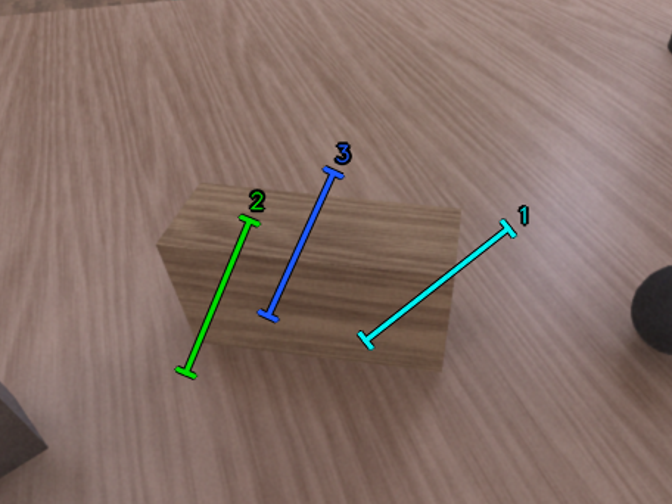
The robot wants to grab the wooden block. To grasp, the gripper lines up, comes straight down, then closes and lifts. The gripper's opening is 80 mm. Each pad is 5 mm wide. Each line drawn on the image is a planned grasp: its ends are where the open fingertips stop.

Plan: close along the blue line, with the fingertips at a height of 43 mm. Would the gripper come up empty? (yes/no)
no
